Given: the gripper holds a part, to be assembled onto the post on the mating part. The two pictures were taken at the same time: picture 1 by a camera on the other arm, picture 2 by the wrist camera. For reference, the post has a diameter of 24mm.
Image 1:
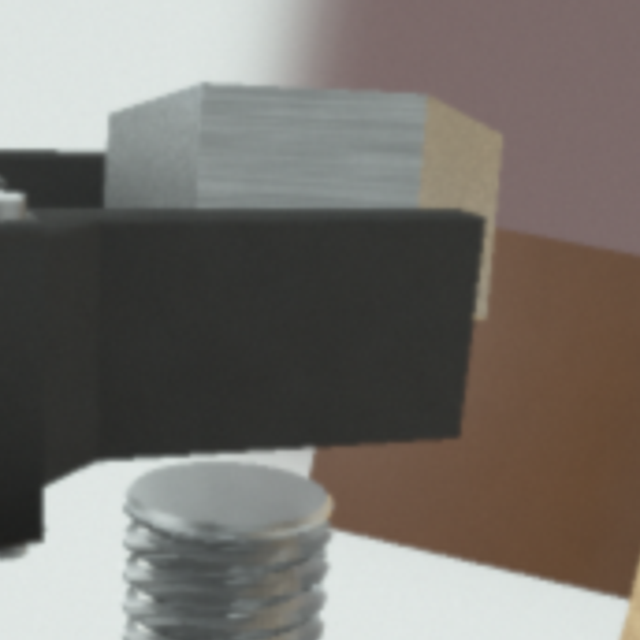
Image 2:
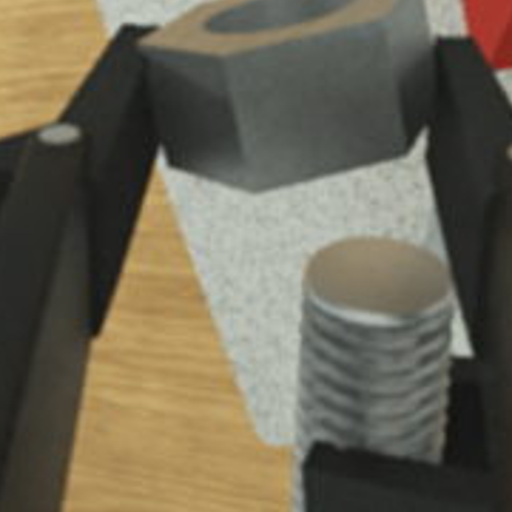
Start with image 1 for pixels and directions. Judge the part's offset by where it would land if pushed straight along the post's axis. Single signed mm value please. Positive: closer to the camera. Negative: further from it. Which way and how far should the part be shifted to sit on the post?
14.5
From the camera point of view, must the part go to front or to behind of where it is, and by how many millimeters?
To front, 14.5 mm
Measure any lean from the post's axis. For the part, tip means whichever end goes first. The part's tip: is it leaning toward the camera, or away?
toward
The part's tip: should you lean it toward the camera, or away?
away
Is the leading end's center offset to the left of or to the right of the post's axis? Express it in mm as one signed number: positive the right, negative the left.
5.9
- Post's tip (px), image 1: (229, 491)
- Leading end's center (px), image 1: (292, 309)
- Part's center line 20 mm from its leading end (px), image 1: (304, 128)
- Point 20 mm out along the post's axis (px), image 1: (238, 309)
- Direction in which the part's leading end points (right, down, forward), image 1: [-0.06, 0.98, 0.17]
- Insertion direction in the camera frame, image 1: [-0.04, 0.91, 0.41]
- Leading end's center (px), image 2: (306, 135)
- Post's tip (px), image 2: (378, 273)
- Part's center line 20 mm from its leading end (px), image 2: (281, 11)
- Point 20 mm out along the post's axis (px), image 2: (387, 152)
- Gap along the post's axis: 17.4 mm
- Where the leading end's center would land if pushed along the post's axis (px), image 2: (302, 233)
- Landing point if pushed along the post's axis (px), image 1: (282, 455)
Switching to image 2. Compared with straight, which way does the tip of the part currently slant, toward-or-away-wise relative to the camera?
Toward the camera
